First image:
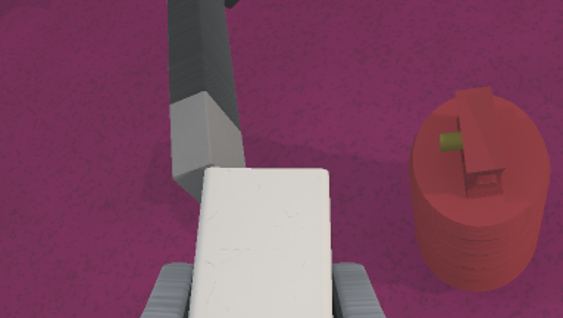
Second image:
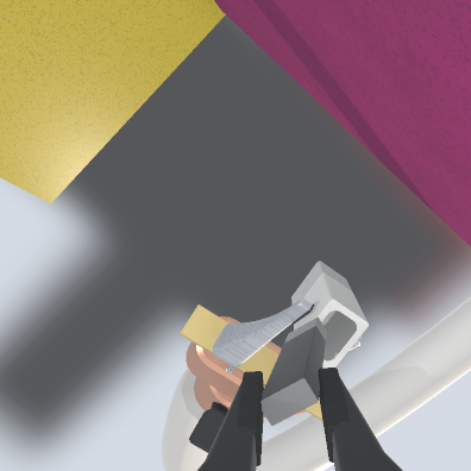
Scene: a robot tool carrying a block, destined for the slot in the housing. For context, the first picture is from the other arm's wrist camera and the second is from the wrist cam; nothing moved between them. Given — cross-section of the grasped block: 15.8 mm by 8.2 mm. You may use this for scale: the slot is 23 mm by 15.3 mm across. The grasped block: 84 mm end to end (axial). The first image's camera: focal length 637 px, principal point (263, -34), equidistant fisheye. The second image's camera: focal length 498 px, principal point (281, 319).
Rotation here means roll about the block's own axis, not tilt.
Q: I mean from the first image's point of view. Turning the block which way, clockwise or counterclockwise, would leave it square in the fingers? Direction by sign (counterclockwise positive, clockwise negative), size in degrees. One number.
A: 28.2

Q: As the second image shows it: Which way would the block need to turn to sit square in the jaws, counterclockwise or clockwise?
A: clockwise
